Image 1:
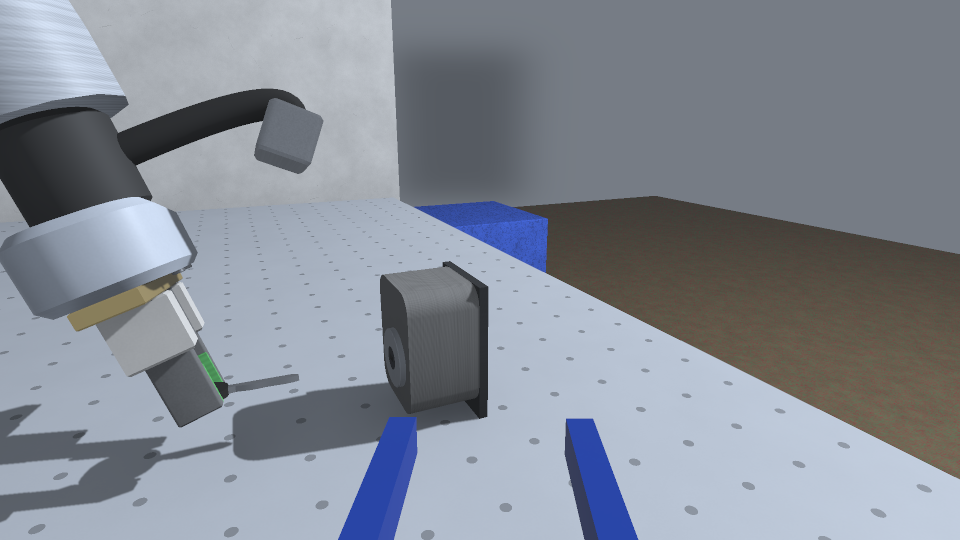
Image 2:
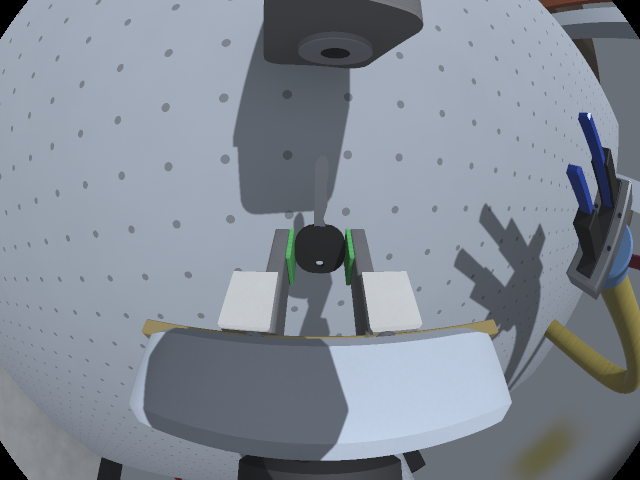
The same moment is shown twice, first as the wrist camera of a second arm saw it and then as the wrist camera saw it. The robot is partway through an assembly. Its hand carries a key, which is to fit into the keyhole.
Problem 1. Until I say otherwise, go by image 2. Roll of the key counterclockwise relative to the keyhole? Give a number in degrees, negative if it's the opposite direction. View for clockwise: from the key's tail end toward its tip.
+12

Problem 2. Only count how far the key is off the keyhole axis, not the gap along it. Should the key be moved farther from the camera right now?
No

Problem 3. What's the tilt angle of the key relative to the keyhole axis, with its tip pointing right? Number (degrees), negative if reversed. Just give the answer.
+1
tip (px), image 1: (298, 377)
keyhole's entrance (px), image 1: (391, 357)
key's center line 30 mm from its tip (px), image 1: (229, 389)
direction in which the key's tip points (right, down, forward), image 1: [0.91, -0.11, 0.39]
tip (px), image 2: (322, 155)
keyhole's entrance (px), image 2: (335, 53)
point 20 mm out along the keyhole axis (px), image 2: (335, 97)
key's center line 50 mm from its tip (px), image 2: (319, 264)
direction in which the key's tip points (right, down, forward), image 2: [0.03, -0.93, -0.37]
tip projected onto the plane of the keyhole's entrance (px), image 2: (323, 54)
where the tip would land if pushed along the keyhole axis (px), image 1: (389, 359)
